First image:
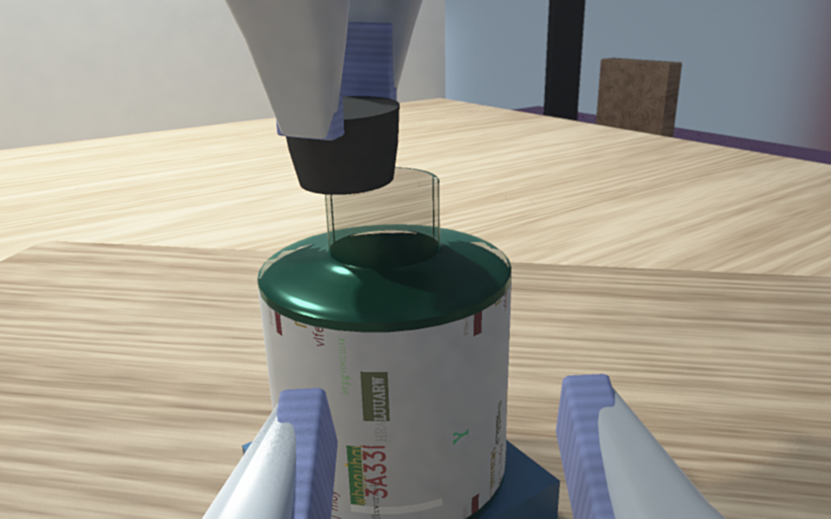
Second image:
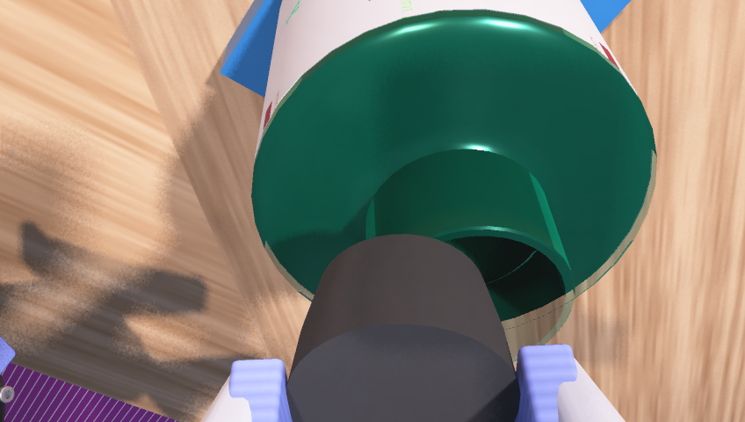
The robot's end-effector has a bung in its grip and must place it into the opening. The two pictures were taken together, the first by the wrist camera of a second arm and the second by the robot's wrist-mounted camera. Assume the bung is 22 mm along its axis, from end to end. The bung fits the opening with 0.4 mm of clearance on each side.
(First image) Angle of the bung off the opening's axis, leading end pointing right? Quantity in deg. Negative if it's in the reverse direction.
+1

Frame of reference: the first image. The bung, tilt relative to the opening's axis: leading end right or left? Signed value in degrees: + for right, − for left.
+1

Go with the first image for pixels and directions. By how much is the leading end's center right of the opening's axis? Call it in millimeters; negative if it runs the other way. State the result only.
-10.8

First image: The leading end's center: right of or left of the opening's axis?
Left

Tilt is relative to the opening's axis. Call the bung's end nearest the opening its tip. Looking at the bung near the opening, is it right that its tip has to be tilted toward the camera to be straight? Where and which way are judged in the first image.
Yes

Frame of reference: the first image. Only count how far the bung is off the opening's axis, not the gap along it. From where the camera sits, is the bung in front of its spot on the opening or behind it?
in front

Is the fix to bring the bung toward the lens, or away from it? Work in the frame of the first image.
Away from the lens, 9.0 mm.
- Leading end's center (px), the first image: [346, 179]
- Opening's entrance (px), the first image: [381, 180]
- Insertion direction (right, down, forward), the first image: [0.02, 0.93, 0.37]
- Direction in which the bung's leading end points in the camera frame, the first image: [0.04, 0.91, 0.41]
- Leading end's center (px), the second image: [401, 297]
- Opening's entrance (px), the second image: [471, 306]
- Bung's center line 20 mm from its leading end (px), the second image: [402, 393]
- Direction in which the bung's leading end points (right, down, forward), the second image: [0.03, -0.62, 0.78]
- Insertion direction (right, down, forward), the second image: [-0.02, -0.62, 0.78]
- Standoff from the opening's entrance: 2.9 mm
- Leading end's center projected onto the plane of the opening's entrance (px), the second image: [400, 285]
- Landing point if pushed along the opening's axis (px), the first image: [347, 189]

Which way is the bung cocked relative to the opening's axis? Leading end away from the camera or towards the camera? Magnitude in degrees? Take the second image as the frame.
0°

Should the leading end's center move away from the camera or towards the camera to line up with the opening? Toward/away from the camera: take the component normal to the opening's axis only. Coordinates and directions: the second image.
Away

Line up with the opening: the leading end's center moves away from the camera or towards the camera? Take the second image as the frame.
Away
